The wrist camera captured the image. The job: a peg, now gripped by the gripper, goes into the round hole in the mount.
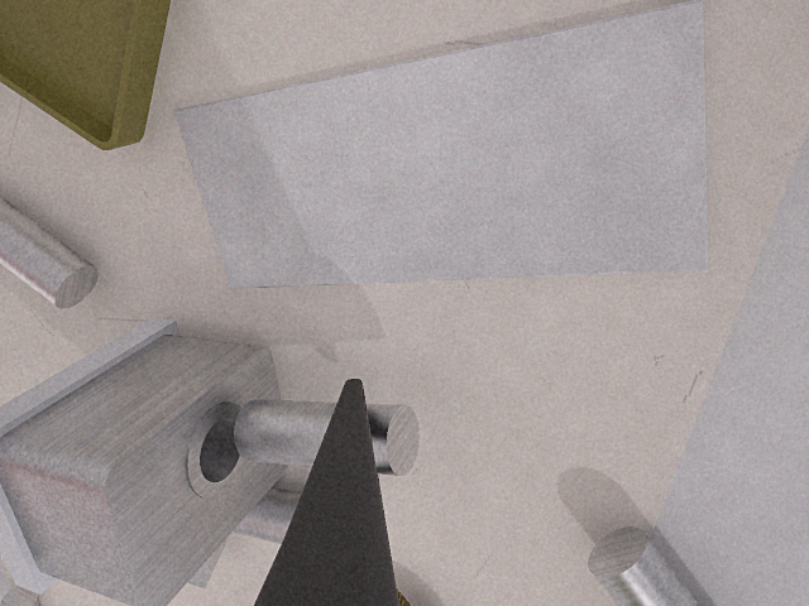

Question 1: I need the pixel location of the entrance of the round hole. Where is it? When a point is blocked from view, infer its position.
x=221, y=450

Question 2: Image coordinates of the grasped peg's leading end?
x=255, y=429

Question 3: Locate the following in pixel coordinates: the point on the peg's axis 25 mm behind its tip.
x=321, y=434

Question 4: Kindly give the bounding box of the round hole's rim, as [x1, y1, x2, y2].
[199, 418, 242, 482]

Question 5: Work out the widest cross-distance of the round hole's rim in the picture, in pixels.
66

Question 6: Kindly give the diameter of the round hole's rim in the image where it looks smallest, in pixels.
39

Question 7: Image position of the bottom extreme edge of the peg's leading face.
x=249, y=461

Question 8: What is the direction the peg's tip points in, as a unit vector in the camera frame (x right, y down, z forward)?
[-0.88, 0.04, 0.47]

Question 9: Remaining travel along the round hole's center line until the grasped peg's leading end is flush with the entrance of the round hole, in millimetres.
6.1 mm

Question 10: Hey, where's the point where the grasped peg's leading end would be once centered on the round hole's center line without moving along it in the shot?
x=238, y=453

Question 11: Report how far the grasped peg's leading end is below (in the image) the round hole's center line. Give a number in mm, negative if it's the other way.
-8.0

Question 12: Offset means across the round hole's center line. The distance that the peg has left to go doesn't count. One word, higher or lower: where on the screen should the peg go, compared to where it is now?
lower

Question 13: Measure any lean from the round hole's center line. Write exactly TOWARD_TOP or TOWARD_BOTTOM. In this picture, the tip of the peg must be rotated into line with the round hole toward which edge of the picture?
TOWARD_TOP

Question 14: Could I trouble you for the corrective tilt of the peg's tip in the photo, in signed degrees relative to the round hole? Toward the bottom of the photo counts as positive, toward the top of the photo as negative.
-5°

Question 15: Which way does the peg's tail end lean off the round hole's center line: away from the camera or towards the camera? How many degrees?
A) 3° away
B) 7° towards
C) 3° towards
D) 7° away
B

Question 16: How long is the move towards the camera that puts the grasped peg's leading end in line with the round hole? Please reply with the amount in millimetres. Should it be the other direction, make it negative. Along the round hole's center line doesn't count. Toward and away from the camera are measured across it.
5.7

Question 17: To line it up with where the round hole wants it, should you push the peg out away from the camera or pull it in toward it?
Pull in

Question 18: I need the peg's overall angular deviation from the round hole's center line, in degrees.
9

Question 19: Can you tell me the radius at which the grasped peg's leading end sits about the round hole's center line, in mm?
9.8
